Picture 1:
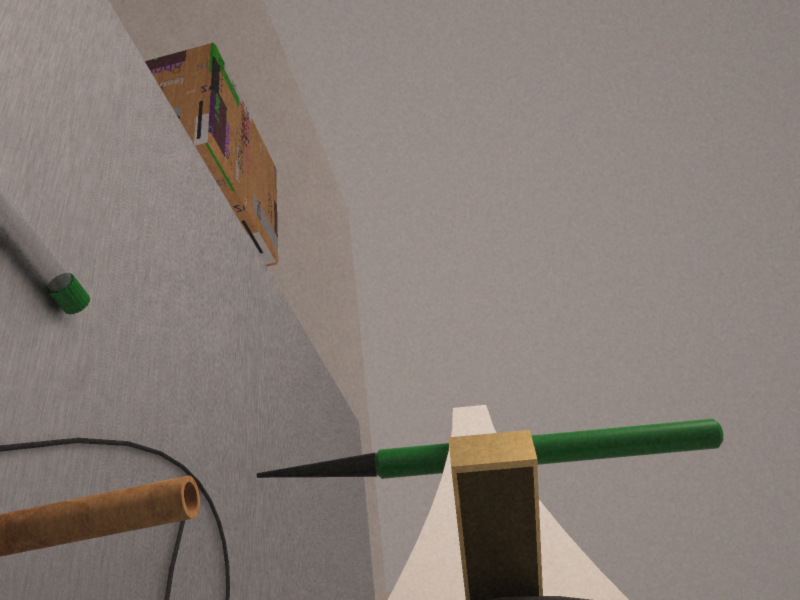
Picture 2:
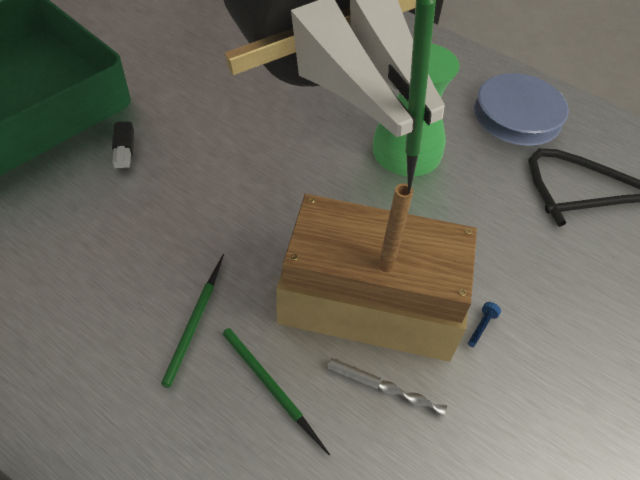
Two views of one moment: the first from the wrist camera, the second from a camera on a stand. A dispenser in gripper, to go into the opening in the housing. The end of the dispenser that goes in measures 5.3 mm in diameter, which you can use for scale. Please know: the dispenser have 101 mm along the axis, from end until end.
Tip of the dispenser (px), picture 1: (257, 475)
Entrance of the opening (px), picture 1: (190, 496)
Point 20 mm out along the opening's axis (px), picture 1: (281, 478)
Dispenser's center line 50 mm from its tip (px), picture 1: (480, 454)
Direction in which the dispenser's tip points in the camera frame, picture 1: [-0.99, 0.10, 0.06]
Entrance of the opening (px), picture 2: (404, 190)
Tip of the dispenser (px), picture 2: (409, 191)
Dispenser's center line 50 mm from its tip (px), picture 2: (416, 112)
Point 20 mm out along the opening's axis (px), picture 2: (411, 161)
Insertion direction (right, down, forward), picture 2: [-0.05, 0.60, 0.80]
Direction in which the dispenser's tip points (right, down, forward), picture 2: [0.07, 0.56, 0.83]
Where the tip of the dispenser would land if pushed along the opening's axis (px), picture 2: (405, 207)
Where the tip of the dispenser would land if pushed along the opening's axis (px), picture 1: (209, 485)

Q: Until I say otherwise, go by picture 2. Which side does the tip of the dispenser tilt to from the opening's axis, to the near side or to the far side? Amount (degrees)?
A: Far side, 4.5 degrees

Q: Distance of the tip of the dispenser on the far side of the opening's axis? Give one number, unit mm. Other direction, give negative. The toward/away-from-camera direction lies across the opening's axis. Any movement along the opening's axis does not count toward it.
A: -10.6

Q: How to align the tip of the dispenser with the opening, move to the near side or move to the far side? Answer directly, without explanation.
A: Far side

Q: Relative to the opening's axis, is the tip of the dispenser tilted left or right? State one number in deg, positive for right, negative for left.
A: 5.7

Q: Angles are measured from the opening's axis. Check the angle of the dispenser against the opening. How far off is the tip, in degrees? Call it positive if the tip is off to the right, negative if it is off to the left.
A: +5.7°

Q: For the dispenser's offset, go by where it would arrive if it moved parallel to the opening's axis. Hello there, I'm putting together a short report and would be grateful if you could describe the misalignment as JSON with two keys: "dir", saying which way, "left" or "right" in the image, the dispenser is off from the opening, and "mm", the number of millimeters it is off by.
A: {"dir": "right", "mm": 2.4}

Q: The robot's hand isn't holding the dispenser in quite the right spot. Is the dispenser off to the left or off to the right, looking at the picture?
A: It's off to the right.

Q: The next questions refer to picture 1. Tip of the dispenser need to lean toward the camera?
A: No
